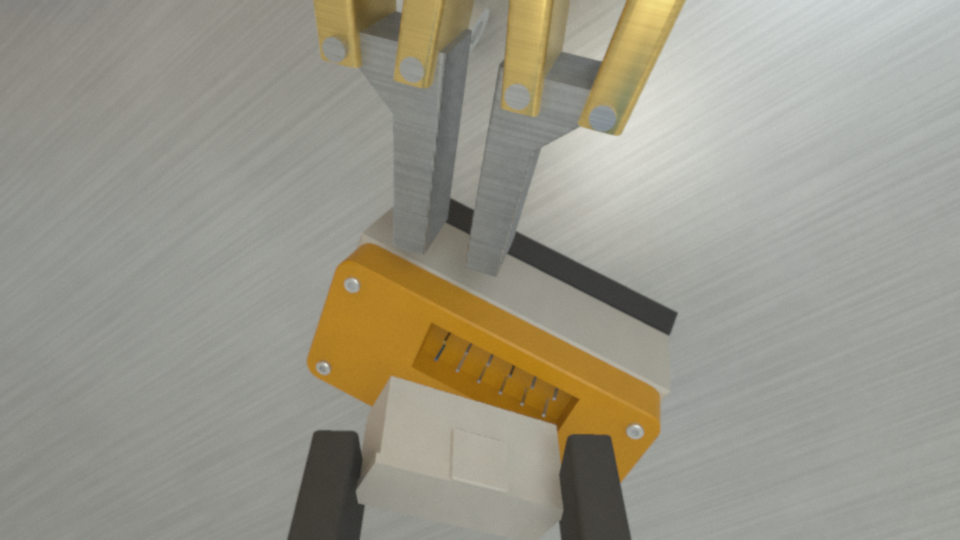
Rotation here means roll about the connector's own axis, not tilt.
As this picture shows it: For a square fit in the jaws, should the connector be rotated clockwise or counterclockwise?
counterclockwise

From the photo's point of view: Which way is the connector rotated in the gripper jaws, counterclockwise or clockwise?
clockwise

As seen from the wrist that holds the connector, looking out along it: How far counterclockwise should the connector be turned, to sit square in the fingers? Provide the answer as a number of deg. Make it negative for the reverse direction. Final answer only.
24.3

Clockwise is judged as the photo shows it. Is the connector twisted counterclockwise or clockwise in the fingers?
clockwise

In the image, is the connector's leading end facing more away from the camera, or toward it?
away
